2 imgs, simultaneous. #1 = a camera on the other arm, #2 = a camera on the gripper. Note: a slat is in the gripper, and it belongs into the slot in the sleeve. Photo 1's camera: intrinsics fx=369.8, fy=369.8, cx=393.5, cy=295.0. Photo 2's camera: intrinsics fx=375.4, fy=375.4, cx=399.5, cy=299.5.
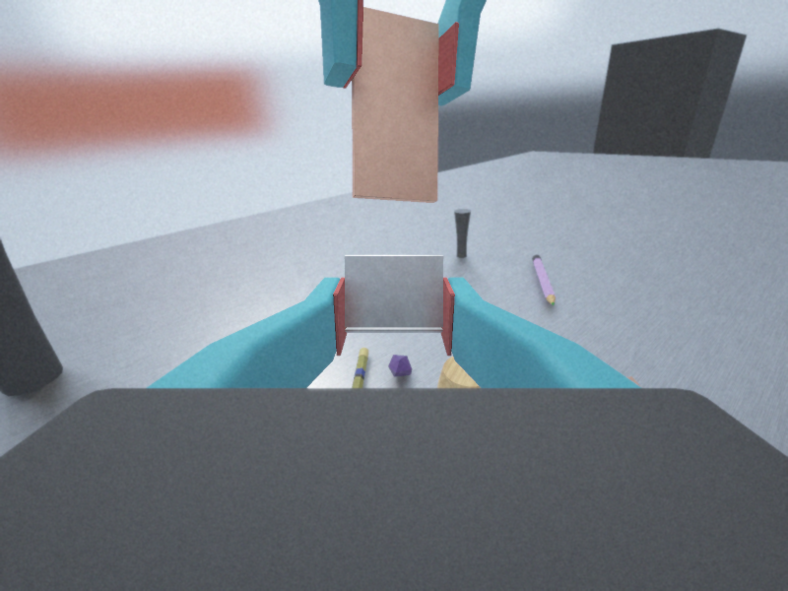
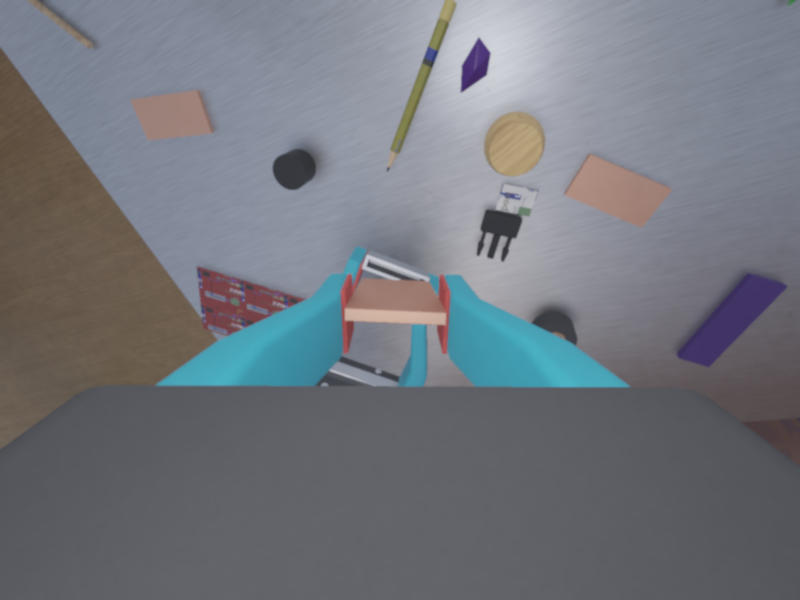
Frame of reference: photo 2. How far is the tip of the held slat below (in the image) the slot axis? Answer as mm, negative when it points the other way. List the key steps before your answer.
Tip at (395, 283), slot at (395, 273)
Gap along the axis ≈ 21.8 mm
Pushed straight in, it lands at (395, 277)
Its miss has a component of 4.4 px toward the bottom of the picture
Scale that way ≈ 1.74 px/mm
Offset = 4.4 / 1.74 = 2.5 mm
Answer: 2.5

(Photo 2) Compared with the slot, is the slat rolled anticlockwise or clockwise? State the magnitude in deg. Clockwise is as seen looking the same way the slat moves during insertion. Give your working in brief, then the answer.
Across its tip, its midline runs from (362, 282) to (428, 285)
Matched to the slot, that would run from (364, 272) to (426, 295)
So it's rolled about 18° anticlockwise
Answer: 18° anticlockwise

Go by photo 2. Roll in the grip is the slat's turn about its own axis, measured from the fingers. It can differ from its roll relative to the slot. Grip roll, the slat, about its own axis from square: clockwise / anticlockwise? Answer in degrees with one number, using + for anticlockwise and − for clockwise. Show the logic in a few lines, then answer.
Across its tip, its midline runs from (362, 282) to (428, 285)
Square in the fingers, that would run from (362, 283) to (428, 284)
So it's rolled about 2° clockwise
Answer: -2

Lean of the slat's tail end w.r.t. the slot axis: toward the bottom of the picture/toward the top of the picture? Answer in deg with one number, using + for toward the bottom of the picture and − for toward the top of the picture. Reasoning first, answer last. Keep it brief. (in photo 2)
Tip at (395, 283)
50 mm back along its center line: (395, 304)
If it were straight, that would be at (395, 304)
The difference has a component of 0.2 px toward the bottom of the picture
At about 2.55 px/mm, that's 0.2 / 2.55 = 0.1 mm
Its tail end leans asin(0.1 / 50) = 0° that way
Answer: 0

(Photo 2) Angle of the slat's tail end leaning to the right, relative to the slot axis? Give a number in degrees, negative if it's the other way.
0

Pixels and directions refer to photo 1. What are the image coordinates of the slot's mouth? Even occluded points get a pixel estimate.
(393, 255)

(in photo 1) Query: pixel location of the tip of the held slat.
(395, 199)

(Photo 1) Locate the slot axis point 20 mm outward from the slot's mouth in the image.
(393, 205)

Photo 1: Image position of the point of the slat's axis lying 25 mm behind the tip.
(395, 134)

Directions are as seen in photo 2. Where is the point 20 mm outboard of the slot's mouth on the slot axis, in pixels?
(396, 278)

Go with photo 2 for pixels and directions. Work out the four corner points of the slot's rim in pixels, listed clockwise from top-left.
(368, 258), (425, 280), (422, 287), (365, 266)

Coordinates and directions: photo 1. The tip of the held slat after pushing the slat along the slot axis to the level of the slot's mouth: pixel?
(395, 255)

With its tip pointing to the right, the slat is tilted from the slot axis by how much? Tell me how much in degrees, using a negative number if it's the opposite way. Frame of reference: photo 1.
0
